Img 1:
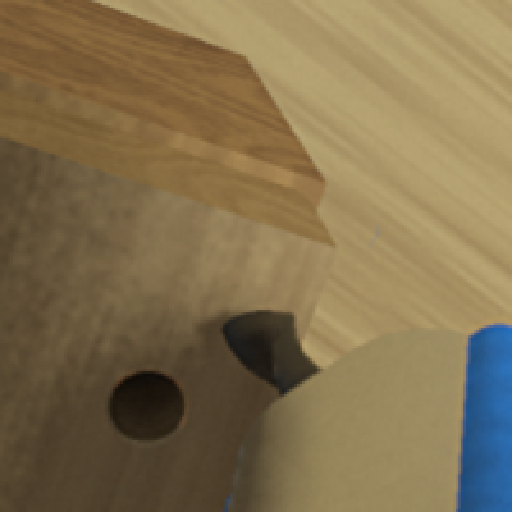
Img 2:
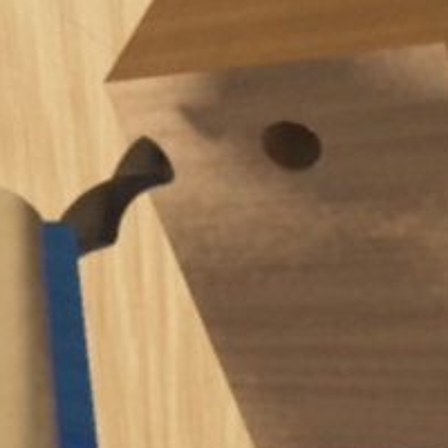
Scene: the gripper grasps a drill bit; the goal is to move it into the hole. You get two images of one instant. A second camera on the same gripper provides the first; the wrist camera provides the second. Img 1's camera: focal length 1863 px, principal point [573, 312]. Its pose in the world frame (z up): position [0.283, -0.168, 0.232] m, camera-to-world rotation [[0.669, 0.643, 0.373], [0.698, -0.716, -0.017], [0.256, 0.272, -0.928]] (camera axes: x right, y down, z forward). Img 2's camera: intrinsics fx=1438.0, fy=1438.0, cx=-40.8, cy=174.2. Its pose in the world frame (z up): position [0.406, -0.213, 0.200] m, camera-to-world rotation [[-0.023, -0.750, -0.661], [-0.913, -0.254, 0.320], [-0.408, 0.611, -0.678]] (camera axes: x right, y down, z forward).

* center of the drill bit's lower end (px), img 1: [255, 325]
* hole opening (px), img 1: [147, 407]
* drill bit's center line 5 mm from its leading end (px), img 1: [278, 349]
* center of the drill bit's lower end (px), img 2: [156, 158]
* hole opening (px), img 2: [290, 147]
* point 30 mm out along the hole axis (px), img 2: [194, 375]
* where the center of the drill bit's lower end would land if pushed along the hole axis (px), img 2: [176, 119]
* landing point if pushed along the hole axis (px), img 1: [247, 302]
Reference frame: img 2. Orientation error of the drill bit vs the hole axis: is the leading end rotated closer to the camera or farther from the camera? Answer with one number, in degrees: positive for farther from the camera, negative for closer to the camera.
11.1
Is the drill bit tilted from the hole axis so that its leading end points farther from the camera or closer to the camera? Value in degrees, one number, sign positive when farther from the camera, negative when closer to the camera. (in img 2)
11.1
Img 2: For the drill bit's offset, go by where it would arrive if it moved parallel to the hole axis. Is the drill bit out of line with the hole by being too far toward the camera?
No
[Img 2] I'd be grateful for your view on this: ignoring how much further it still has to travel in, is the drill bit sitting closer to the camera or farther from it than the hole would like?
farther
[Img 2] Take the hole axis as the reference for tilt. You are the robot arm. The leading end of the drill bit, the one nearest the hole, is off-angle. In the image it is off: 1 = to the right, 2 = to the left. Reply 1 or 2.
1
